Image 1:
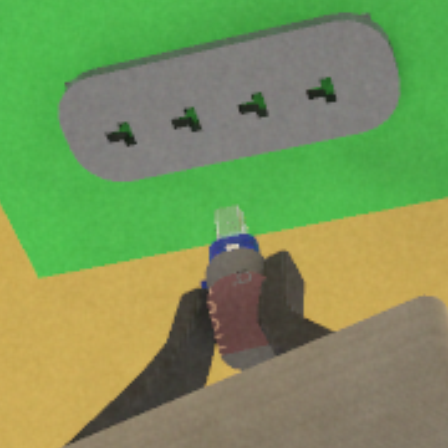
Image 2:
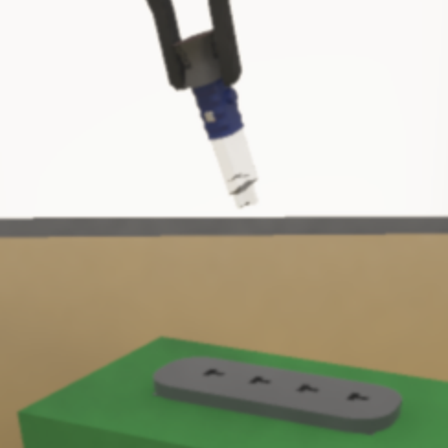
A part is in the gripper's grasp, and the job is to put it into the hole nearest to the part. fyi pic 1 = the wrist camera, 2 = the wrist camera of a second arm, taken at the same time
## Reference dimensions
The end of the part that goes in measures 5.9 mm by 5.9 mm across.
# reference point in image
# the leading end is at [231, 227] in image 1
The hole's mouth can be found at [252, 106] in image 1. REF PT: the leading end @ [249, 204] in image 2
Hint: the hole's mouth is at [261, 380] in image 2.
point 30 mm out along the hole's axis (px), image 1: [240, 171]
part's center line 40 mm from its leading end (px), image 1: [244, 309]
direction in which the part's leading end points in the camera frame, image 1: [-0.14, -0.30, 0.94]
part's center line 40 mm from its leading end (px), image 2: [201, 56]
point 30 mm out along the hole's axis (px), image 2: [259, 290]
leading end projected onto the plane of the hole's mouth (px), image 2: [253, 383]
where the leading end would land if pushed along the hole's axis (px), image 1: [253, 94]

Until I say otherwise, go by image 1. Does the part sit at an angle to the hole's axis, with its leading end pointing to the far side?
yes

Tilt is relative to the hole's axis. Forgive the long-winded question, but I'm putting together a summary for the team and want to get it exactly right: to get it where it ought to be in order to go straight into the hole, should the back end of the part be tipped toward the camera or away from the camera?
Away

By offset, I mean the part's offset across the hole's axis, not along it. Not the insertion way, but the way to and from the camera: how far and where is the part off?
3.3 mm too close to the camera

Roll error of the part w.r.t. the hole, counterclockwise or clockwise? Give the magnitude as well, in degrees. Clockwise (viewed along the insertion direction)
Hard to tell from this view: somewhere between 24 degrees clockwise and 4 degrees counterclockwise. I'd look again from closer, or from another side.

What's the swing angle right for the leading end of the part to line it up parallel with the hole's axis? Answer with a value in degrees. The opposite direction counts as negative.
6

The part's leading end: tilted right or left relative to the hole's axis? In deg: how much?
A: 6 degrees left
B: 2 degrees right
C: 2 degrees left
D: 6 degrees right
A

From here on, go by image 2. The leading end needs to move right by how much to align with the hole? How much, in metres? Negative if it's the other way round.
0.0026
